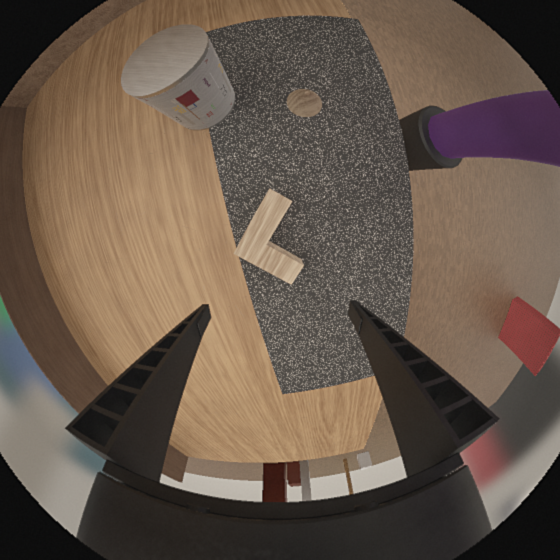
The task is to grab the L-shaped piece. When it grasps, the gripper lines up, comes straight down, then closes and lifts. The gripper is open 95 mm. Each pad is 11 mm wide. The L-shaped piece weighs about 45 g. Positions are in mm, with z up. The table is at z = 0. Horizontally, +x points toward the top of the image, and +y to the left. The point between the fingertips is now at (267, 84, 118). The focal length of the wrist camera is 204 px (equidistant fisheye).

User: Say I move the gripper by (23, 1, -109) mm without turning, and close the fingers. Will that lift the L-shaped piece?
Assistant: Yes
